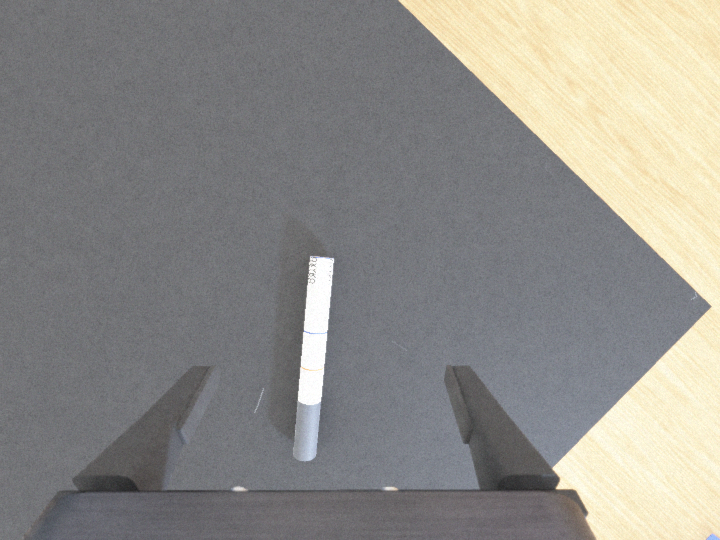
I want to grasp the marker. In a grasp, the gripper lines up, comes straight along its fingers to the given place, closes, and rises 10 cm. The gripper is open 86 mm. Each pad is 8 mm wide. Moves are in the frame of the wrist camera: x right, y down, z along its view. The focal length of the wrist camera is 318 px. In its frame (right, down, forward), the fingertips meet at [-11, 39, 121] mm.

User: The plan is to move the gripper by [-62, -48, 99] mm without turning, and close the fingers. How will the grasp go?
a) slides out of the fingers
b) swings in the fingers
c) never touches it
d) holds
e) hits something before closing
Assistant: e

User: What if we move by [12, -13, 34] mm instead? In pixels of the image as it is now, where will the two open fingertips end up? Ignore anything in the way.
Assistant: [274, 323] and [450, 323]

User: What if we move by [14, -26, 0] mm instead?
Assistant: [255, 304] and [481, 304]

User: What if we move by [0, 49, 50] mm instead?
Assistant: [259, 433] and [420, 433]

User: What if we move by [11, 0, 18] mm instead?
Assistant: [262, 358] and [458, 358]

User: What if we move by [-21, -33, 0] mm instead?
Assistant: [163, 285] and [390, 285]

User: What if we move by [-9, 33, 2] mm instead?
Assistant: [197, 454] and [419, 454]

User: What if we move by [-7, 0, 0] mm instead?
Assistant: [199, 372] and [426, 372]

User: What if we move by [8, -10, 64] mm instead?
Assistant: [281, 319] and [430, 319]
